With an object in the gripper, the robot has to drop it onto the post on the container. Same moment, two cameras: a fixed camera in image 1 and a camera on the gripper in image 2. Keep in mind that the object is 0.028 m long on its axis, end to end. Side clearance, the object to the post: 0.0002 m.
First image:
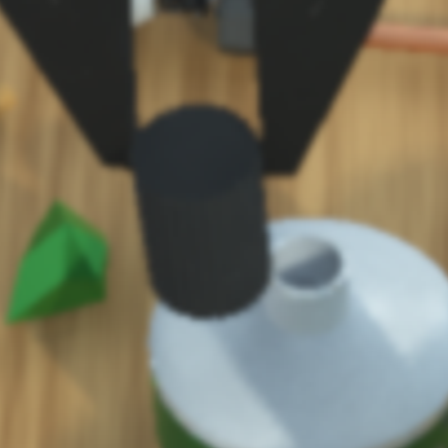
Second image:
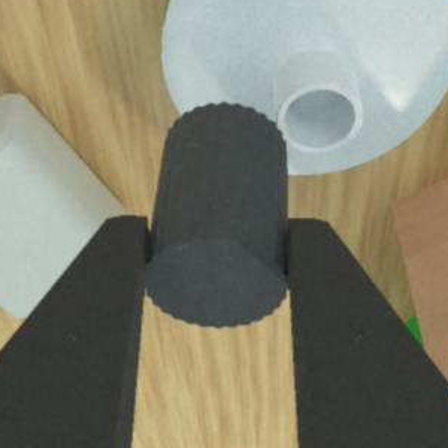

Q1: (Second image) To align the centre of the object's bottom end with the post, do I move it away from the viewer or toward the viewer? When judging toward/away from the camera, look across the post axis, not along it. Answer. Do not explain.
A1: Toward
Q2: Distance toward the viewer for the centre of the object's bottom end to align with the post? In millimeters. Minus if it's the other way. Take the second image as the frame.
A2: 3
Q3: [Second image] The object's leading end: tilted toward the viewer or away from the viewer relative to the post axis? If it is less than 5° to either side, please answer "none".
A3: none
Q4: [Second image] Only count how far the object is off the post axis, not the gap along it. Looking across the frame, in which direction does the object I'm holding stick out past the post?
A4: To the left.
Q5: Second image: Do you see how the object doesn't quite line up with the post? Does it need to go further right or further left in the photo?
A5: It needs to go further right.
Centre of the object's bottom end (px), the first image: [211, 272]
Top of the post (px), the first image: [307, 263]
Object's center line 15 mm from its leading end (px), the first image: [202, 209]
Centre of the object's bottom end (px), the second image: [225, 151]
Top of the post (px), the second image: [319, 119]
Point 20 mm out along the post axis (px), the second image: [332, 202]
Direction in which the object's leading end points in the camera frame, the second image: [0.02, -0.75, 0.67]
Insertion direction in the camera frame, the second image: [-0.03, -0.71, 0.70]
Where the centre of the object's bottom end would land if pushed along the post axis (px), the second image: [226, 142]
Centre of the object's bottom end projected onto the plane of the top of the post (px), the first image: [211, 282]
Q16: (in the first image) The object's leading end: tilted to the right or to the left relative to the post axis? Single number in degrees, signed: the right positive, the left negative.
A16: 3
